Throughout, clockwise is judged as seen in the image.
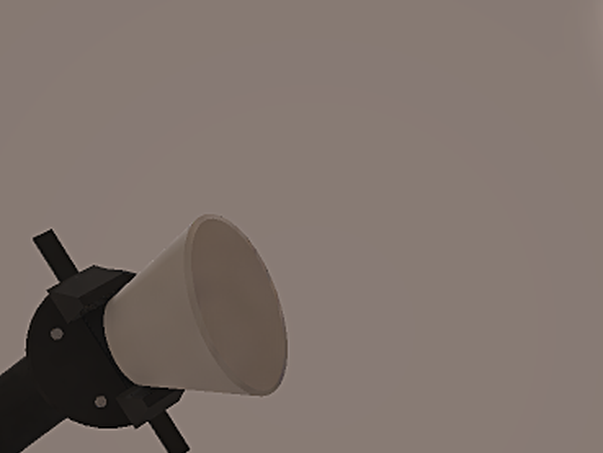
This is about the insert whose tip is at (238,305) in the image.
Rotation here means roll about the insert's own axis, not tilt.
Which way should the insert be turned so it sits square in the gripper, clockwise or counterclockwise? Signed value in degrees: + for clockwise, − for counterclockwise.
-11.4
